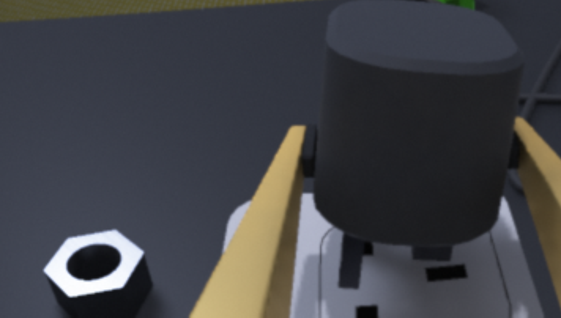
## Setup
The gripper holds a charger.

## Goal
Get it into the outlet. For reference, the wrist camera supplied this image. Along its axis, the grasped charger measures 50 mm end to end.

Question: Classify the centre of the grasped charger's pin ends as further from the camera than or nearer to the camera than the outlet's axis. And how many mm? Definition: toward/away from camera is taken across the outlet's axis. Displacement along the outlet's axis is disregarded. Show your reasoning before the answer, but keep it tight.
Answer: Tip at (394, 254), outlet at (410, 276)
Gap along the axis ≈ 3.9 mm
Pushed straight in, it lands at (395, 268)
Its miss has a component of 8.8 px further from the camera
Scale that way ≈ 3.19 px/mm
Offset = 8.8 / 3.19 = 2.8 mm
So: 2.8 mm further
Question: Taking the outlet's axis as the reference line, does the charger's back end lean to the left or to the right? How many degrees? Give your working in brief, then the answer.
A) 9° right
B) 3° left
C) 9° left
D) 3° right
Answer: Tip at (394, 254)
50 mm back along its center line: (422, 26)
If it were straight, that would be at (382, 42)
The difference has a component of 41.6 px to the right
At about 5.52 px/mm, that's 41.6 / 5.52 = 7.5 mm
Its back end leans asin(7.5 / 50) = 9° that way, so its tip points to the left
So: A
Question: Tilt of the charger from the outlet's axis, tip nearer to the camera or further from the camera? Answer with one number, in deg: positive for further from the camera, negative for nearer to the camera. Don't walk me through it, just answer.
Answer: -10
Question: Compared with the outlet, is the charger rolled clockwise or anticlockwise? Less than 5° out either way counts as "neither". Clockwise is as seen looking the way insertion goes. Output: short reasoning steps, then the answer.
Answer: Across its tip, its midline runs from (339, 251) to (449, 257)
Matched to the outlet, that would run from (339, 252) to (449, 256)
So it's rolled about 2° clockwise
So: neither
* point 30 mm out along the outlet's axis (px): (406, 162)
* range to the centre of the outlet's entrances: 16.0 cm
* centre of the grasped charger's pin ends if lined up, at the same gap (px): (410, 262)
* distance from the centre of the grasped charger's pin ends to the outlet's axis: 4.1 mm
